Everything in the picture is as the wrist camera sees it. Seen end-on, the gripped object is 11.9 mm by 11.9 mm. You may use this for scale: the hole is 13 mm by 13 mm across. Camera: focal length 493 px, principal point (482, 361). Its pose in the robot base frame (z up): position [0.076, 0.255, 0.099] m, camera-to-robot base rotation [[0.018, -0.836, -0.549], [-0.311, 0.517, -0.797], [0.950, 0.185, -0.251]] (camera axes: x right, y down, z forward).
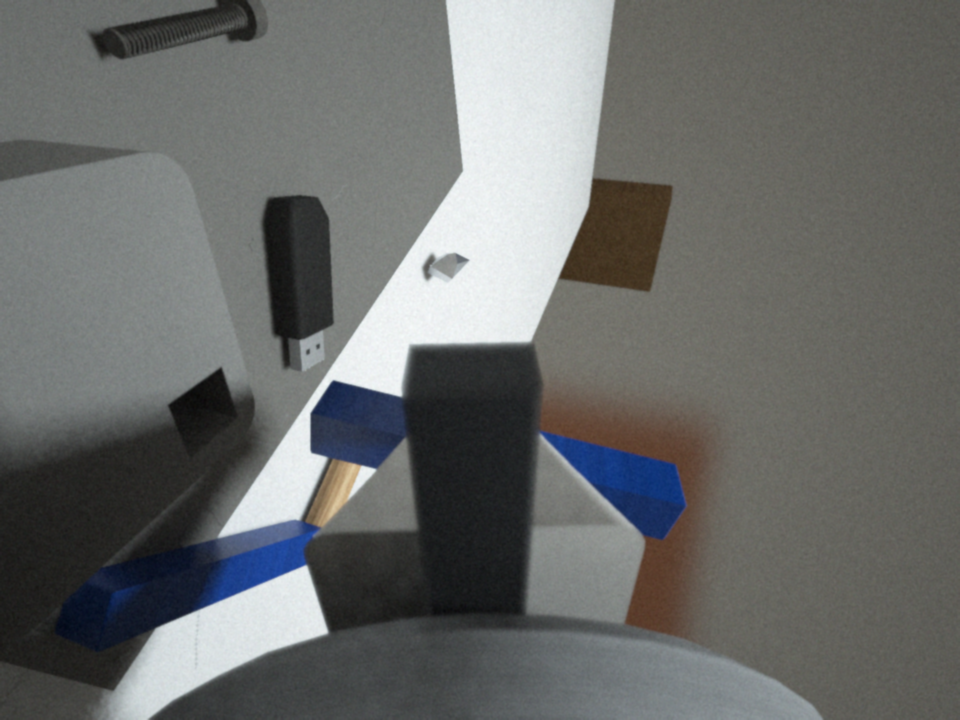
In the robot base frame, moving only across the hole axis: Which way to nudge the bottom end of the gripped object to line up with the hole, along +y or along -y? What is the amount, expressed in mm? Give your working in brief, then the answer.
Move down in the image ≈ 4.9 mm, along [-0.69, 0.73, 0.00]
Move farther from the camera ≈ -18.0 mm, along [-0.73, -0.69, 0.00]
y: 4.9 × 0.73 + -18.0 × -0.69 = 16.0 mm
So: +y, 16.0 mm

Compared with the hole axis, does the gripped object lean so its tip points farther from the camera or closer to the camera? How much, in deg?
closer, 15°

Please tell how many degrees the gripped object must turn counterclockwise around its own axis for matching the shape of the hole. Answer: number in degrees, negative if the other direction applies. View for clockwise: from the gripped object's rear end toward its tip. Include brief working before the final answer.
Across its tip, its midline runs from (309, 433) to (331, 399)
Matched to the hole, that would run from (309, 433) to (331, 399)
So it's rolled about 0°
So: 0

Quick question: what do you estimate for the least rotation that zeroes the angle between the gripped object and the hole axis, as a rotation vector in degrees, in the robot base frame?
[-10, 10, 0]

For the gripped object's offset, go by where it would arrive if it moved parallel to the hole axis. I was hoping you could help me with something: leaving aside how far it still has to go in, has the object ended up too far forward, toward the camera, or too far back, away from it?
back

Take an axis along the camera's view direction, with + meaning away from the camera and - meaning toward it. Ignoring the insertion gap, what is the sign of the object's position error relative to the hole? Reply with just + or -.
+

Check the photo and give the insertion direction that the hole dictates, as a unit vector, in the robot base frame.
[0.00, 0.00, -1.00]

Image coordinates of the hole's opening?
(206, 411)

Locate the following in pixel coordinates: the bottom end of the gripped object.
(320, 415)

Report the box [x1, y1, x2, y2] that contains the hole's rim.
[167, 366, 238, 458]

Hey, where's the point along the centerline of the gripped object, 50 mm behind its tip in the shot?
(538, 469)

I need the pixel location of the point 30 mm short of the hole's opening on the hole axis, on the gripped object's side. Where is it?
(342, 447)

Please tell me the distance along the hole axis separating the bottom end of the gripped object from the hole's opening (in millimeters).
13.2 mm

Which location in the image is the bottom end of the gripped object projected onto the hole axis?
(263, 426)
